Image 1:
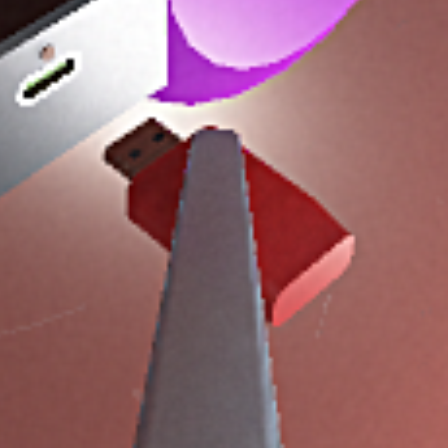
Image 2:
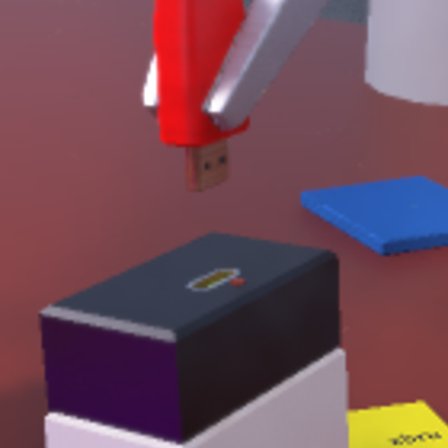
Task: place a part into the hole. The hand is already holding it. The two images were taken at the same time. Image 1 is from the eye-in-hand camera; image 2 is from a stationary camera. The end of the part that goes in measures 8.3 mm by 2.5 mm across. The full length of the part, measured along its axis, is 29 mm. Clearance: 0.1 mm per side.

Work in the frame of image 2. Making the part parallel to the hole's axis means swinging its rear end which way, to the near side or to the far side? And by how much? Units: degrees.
0°
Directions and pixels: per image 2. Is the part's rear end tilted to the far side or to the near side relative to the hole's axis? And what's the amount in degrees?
0°
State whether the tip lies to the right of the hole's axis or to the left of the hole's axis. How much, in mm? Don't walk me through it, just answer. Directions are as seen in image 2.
0.0 mm
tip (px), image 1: (128, 138)
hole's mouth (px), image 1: (49, 78)
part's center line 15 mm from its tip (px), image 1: (220, 209)
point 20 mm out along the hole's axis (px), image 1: (163, 167)
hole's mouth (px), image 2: (214, 279)
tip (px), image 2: (208, 184)
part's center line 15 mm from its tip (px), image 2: (203, 78)
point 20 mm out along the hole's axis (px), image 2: (206, 142)
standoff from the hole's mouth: 13.9 mm
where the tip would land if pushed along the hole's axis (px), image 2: (214, 279)
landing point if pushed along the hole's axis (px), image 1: (49, 77)
